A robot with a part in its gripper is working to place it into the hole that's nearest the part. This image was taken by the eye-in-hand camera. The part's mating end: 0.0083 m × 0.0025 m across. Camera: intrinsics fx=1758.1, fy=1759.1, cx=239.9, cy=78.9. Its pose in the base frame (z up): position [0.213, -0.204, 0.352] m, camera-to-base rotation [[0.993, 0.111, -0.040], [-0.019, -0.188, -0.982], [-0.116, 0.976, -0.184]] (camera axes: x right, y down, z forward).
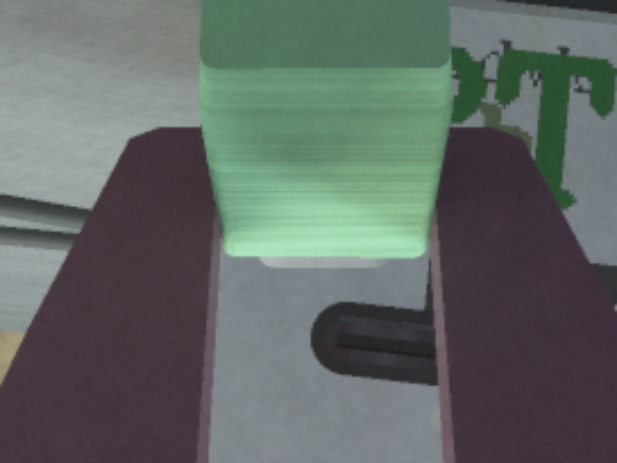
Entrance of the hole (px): [390, 343]
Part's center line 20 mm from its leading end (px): [325, 131]
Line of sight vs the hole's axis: 4°
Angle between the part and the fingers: 63°
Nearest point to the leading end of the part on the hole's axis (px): [402, 336]
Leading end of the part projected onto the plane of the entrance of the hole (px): [320, 263]
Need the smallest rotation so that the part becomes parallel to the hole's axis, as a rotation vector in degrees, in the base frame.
[11, 0, -3]
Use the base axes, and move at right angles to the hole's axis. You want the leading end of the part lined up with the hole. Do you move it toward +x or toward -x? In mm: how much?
5.1 mm +x
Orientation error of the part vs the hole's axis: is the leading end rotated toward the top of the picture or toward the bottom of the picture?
Down
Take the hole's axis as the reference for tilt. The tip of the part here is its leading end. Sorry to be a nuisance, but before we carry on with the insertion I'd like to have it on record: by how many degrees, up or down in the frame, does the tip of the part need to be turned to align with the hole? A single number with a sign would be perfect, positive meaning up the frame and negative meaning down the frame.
+12°
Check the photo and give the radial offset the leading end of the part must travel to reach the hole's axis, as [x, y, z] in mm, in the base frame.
[5.1, 0.0, 4.7]
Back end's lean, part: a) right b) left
b
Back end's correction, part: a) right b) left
a
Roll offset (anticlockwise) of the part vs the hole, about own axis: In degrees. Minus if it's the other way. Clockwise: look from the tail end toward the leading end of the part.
6
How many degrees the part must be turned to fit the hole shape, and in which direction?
6° clockwise
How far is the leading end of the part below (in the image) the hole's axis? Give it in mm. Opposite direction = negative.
-5.3
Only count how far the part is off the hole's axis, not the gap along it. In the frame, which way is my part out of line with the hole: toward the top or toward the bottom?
top
